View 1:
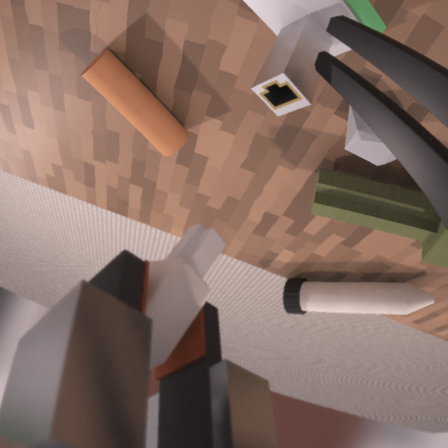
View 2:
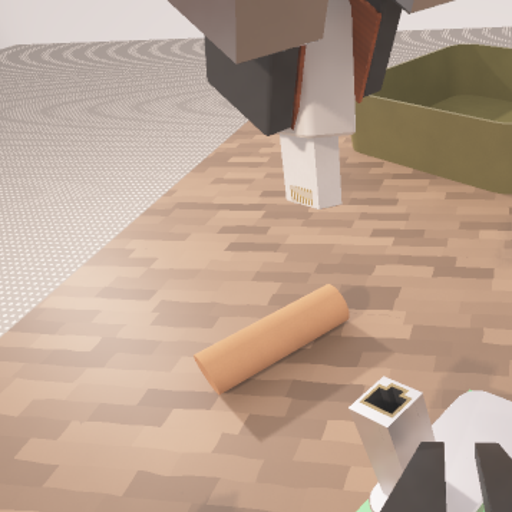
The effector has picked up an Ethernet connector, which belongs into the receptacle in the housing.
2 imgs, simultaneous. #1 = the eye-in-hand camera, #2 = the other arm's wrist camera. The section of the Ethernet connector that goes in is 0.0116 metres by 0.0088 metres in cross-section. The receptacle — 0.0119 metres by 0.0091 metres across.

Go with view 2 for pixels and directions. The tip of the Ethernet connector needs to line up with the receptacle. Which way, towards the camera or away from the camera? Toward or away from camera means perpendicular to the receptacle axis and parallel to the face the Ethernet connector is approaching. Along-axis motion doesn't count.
towards
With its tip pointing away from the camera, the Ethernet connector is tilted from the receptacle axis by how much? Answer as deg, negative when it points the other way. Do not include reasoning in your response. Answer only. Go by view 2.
-4
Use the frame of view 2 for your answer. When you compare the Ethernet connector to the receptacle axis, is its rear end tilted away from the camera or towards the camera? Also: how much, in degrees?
away, 4°
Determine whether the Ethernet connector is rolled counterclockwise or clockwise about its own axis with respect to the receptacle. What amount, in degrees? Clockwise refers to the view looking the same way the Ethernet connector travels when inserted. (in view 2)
0°
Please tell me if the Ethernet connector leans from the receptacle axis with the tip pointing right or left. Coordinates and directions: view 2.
left
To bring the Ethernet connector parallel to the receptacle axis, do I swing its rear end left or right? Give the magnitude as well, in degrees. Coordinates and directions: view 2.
left, 14°
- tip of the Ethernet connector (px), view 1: [207, 238]
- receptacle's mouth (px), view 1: [280, 96]
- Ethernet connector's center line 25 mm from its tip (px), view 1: [159, 303]
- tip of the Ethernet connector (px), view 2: [314, 203]
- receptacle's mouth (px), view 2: [385, 400]
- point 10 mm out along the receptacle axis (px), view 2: [377, 375]
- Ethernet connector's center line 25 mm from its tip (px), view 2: [304, 79]
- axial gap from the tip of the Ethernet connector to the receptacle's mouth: 61.1 mm
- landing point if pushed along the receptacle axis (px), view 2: [379, 394]
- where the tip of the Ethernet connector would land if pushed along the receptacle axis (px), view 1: [271, 96]
